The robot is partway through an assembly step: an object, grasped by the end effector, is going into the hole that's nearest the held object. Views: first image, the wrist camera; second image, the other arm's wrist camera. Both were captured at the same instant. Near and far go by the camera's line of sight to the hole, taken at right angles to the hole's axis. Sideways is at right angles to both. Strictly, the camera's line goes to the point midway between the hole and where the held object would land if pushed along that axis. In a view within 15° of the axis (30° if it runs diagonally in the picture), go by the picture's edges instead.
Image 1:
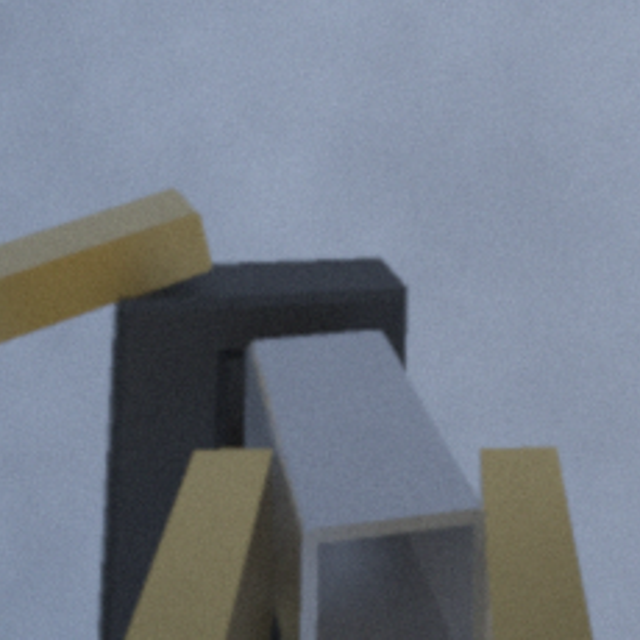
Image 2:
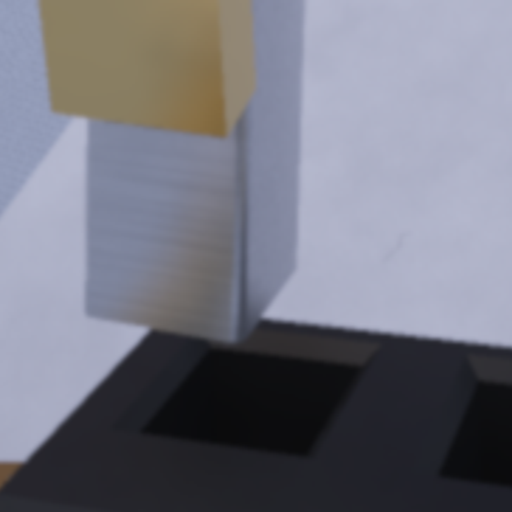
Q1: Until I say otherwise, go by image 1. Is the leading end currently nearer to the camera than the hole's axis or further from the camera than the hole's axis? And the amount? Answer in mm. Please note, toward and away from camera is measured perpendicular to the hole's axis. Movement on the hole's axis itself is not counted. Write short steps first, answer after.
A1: Image 1: leading end at (316,406), hole at (297,431)
Image 2: leading end at (195,288), hole at (252,384)
Let g be the gap along the axis, d the offset away from image 1's camera, and s the offset to the right in image 1
s ≈ 3.8 mm
In image 1 it looks -1.8 mm out along the axis: 0.38 g + 0.93 d - 0.02 s = -1.8
In image 2 it looks 11.3 mm out along the axis: 0.87 g + 0.01 d + 0.49 s = 11.3
Solving: g = 10.9 mm, d = -6.3 mm
Final answer: 6.3 mm nearer

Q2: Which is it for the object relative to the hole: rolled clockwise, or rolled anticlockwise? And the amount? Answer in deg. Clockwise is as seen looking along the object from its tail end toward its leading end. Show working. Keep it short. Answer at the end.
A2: Across its leading end, its midline runs from (245,413) to (384,399)
Matched to the hole, that would run from (245,410) to (384,401)
So it's rolled about 2° anticlockwise
Final answer: 2° anticlockwise

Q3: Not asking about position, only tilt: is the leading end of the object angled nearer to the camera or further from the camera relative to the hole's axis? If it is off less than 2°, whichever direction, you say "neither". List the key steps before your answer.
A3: Leading end at (316,406)
50 mm back along its center line: (395,611)
If it were straight, that would be at (395,575)
The difference has a component of 31.3 px further from the camera
At about 9.37 px/mm, that's 31.3 / 9.37 = 3.3 mm
Its tail end leans asin(3.3 / 50) = 4° that way, so its leading end points nearer to the camera
Final answer: nearer

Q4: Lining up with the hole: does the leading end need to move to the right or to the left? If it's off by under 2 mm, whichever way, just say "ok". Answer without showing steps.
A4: left

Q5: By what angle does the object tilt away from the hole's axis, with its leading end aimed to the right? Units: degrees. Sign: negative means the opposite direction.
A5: 2

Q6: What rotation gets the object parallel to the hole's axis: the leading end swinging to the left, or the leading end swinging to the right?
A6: left

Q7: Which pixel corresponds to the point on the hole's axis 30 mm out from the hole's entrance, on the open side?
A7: (333,519)

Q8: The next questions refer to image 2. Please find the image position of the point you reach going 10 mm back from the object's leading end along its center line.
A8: (196,210)

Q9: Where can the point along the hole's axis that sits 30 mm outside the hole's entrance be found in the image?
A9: (241,143)

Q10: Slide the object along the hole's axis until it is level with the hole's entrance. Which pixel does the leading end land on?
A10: (199,374)

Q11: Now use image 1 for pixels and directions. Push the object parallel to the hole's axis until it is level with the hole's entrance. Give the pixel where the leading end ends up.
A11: (303,380)

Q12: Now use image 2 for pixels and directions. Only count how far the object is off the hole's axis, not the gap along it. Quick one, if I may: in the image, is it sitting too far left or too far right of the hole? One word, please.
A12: left
